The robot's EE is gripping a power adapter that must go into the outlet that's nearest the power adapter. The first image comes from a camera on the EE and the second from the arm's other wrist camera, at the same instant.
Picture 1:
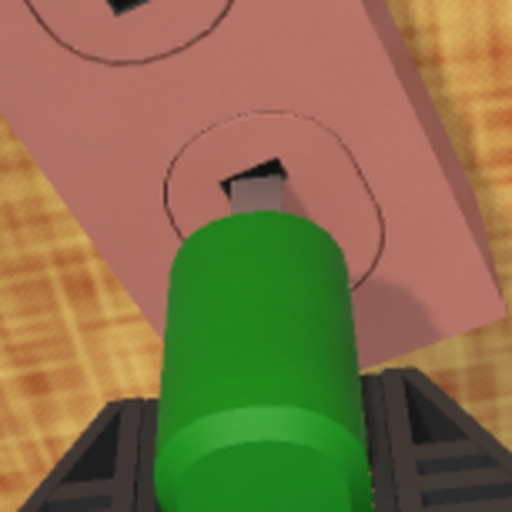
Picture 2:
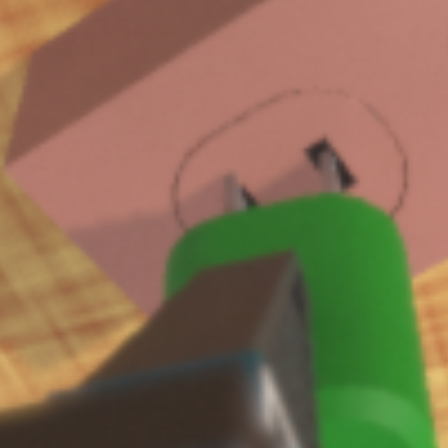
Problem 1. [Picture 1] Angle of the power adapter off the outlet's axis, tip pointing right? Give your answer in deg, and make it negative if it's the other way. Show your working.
Tip at (263, 223)
30 mm back along its center line: (266, 373)
If it were straight, that would be at (266, 373)
The difference has a component of 0.0 px left
At about 9.17 px/mm, that's 0.0 / 9.17 = 0.0 mm
Its back end leans asin(0.0 / 30) = 0° that way
=> 0
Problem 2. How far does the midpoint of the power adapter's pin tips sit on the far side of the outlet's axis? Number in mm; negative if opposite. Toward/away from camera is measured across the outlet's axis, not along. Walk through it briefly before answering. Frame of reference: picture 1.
Picture 1: tip at (263, 223), outlet at (276, 217)
Picture 2: tip at (283, 181), outlet at (290, 190)
Let g be the gap along the axis, d the offset away from picture 1's camera, and s the offset to the right in picture 1
s ≈ -1.6 mm
In picture 1 it looks 0.6 mm out along the axis: 0.54 g + 0.84 d + 0.01 s = 0.6
In picture 2 it looks -0.9 mm across the axis (right is positive): -0.99 d + 0.11 s = -0.9
Solving: g = 0.0 mm, d = 0.7 mm
=> +0.7
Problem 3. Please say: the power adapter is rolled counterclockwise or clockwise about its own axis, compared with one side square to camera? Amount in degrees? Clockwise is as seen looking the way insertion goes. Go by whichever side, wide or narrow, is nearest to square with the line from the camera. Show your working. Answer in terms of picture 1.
Across its tip, its midline runs from (239, 225) to (287, 220)
Square to the camera, that would run from (238, 223) to (288, 222)
So it's rolled about 7° counterclockwise
=> Counterclockwise, 7 degrees
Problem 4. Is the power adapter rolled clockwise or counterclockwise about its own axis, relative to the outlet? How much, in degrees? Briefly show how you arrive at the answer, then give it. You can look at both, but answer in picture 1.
Across its tip, its midline runs from (239, 225) to (287, 220)
Matched to the outlet, that would run from (241, 232) to (285, 213)
So it's rolled about 19° clockwise
=> Clockwise, 19 degrees
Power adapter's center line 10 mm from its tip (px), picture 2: (285, 226)
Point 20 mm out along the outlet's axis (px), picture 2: (294, 285)
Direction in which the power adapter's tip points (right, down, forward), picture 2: [-0.07, -0.72, 0.69]
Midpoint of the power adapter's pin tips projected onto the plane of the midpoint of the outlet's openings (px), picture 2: (283, 180)
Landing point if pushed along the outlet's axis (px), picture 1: (263, 222)
